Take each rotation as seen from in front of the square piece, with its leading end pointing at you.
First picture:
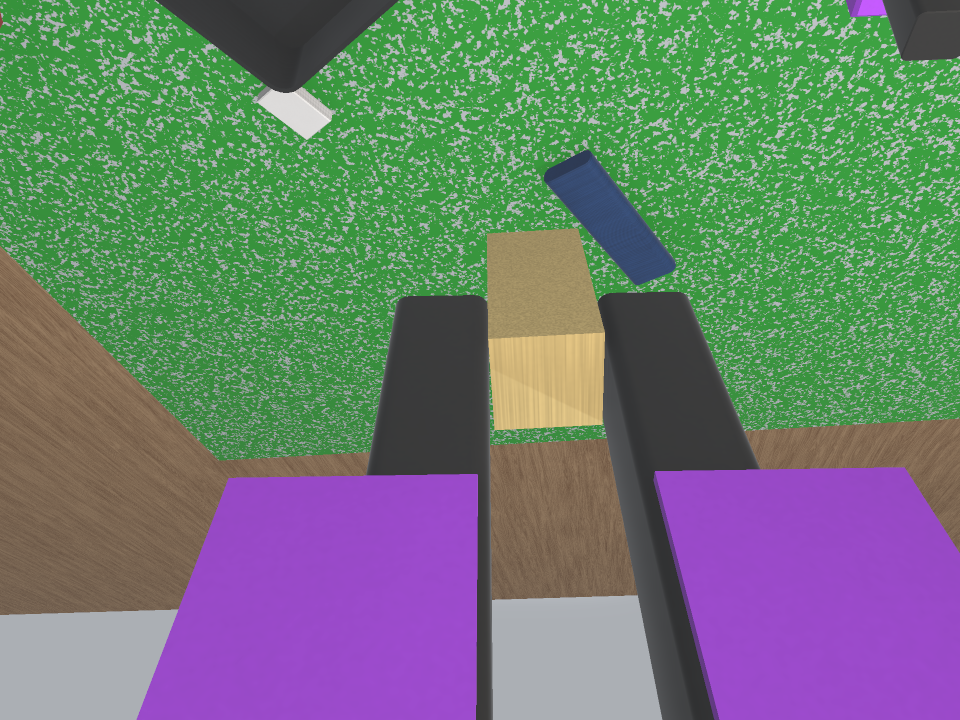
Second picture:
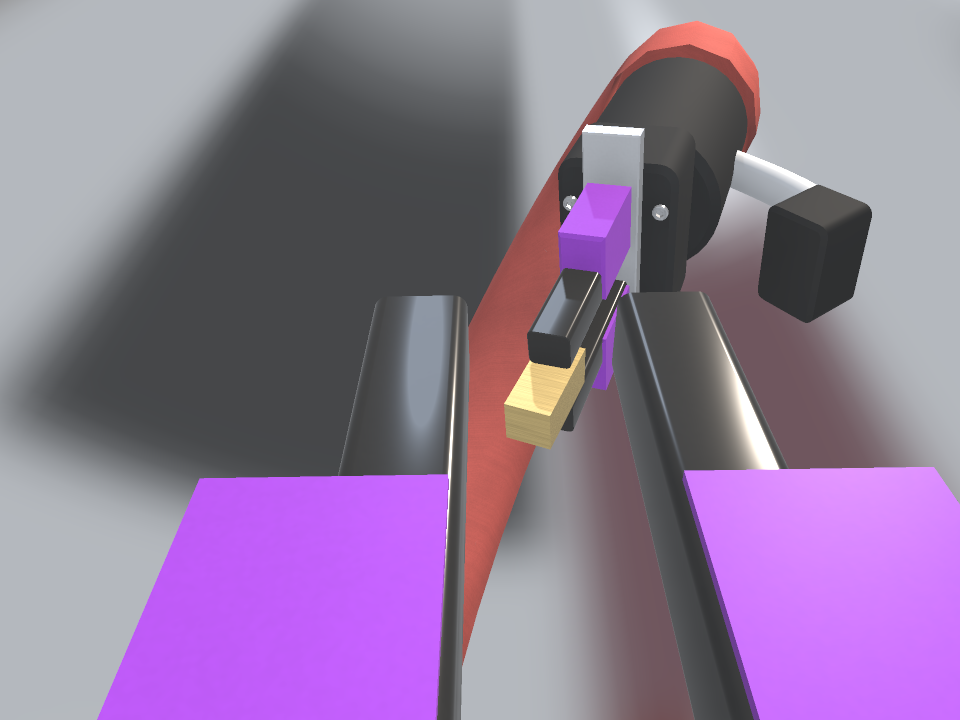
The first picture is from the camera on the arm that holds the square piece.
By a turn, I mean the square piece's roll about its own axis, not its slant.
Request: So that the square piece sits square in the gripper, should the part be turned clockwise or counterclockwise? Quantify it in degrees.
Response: counterclockwise, 2 deg
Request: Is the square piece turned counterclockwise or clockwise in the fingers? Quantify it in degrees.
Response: clockwise, 2 deg
